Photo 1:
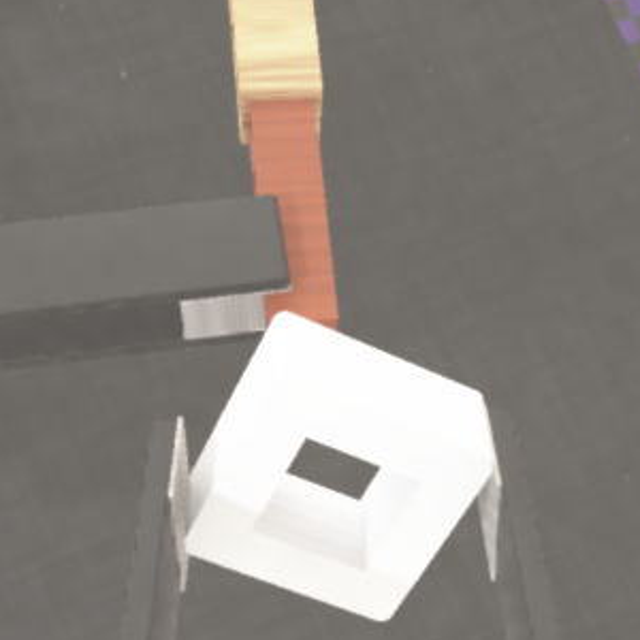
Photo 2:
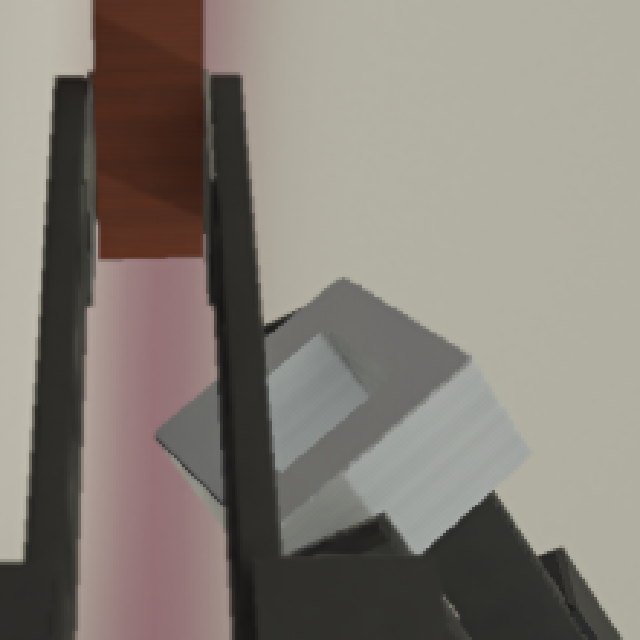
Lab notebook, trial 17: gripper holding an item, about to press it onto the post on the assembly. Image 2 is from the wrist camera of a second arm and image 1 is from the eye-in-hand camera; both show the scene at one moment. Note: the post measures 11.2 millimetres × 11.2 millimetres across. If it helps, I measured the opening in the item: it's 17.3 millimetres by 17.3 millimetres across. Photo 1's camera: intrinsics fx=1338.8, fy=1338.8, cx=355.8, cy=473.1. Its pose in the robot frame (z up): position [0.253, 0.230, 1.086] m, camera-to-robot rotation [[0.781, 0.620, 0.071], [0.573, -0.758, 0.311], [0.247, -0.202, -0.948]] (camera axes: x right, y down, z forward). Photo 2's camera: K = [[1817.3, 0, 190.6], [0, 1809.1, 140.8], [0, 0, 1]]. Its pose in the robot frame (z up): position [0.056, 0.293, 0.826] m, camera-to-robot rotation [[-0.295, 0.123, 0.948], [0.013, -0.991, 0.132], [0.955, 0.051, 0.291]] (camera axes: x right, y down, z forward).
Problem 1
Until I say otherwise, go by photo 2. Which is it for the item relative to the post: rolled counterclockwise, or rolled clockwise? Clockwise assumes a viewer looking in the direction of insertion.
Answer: Clockwise

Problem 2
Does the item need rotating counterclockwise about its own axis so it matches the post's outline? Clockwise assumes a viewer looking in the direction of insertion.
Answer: Yes

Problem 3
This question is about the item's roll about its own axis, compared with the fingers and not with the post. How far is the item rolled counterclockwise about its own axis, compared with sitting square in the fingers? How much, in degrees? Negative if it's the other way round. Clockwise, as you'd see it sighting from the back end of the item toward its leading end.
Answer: -28

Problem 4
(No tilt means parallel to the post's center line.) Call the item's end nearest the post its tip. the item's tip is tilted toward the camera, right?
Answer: no

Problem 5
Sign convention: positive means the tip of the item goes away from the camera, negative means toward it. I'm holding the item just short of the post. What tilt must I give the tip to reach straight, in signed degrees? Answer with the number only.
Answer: -3

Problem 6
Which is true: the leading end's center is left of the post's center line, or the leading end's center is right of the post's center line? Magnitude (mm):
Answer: 18.1 mm right

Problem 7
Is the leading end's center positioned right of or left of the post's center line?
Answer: Right

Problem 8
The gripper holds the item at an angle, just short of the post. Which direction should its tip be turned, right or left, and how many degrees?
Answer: Right, 31 degrees

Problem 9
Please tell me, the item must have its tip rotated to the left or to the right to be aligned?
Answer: To the right.

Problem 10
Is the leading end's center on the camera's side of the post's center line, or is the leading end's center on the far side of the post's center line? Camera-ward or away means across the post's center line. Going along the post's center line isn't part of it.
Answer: Far side

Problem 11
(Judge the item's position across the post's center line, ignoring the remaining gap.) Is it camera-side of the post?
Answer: No.
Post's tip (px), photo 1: (302, 336)
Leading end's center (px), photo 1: (333, 438)
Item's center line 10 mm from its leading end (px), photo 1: (335, 480)
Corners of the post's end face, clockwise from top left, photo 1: (268, 322), (338, 318), (334, 351), (268, 354)
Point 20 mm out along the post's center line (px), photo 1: (313, 448)
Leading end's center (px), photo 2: (304, 397)
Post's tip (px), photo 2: (149, 228)
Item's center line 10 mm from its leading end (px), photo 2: (343, 453)
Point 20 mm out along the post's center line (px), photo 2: (150, 368)
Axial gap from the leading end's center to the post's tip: 26.7 mm
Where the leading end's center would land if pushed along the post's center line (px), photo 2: (313, 215)
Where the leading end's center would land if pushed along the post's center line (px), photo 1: (316, 278)

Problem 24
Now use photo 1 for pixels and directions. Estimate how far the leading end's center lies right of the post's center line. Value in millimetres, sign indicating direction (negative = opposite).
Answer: 3.2

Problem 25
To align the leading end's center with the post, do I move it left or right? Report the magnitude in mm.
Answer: 3.2 mm left
